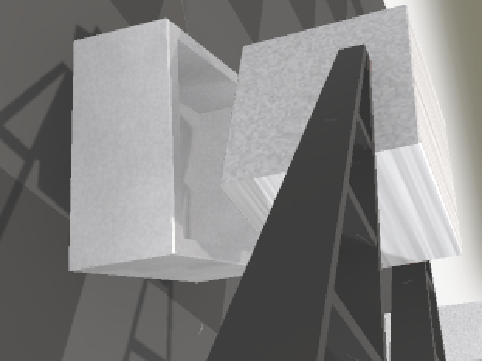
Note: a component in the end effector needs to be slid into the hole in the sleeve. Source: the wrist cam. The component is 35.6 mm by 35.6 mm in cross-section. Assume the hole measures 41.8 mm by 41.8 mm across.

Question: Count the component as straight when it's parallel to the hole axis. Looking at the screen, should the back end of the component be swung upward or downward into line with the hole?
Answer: downward
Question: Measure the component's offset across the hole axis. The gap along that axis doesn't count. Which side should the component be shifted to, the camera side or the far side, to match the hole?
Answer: The far side, 11.9 mm.
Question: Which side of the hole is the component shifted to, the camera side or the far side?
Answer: The camera side, 11.9 mm.
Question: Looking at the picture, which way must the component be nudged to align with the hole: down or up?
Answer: Up
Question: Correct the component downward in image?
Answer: No
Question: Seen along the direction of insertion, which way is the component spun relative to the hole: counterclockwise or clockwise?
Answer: It's spun clockwise.
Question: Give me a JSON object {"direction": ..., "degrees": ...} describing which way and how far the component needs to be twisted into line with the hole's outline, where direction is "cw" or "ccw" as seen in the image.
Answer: {"direction": "ccw", "degrees": 24}
